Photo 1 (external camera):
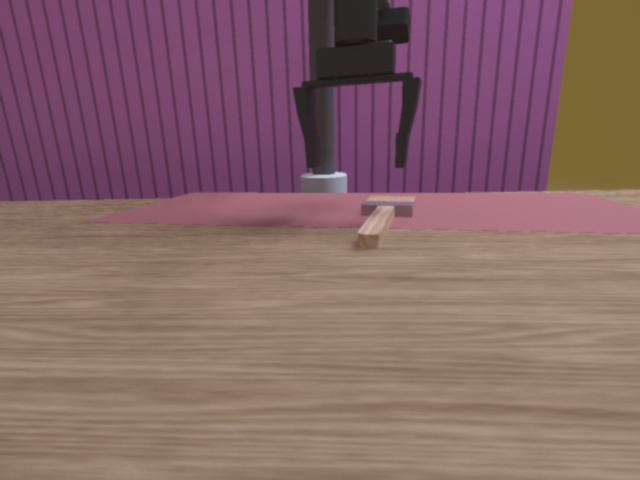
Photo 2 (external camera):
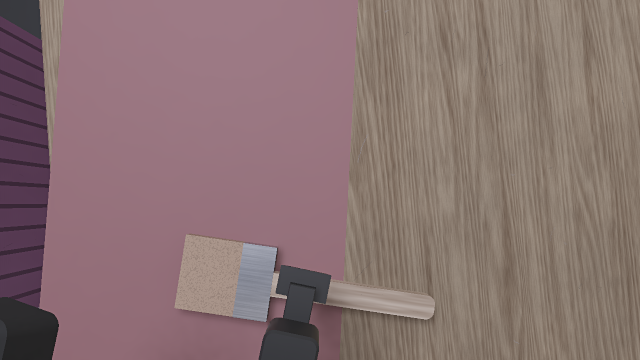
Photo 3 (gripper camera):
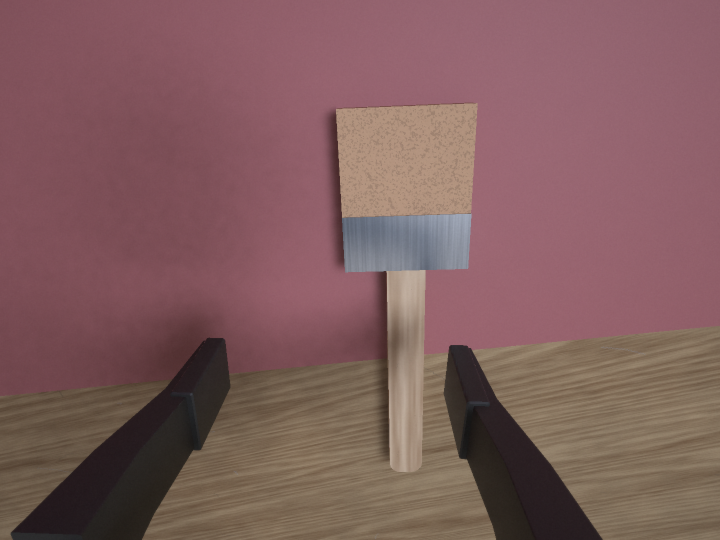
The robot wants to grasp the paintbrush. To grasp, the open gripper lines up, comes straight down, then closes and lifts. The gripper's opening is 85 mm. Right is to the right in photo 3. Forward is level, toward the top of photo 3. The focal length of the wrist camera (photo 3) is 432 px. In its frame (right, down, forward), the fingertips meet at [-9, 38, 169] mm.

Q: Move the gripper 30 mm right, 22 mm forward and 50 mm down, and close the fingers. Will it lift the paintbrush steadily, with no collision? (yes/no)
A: yes

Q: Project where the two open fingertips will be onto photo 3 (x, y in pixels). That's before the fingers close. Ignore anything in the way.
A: [317, 264] and [496, 269]

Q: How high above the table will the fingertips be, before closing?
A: 7 mm

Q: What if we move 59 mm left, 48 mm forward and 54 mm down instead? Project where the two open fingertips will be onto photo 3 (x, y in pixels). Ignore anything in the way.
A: [125, 207] and [307, 212]

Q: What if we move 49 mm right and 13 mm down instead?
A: [354, 347] and [559, 353]

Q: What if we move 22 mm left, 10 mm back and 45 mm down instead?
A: [215, 327] and [386, 332]

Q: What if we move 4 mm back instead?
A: [229, 372] and [445, 379]
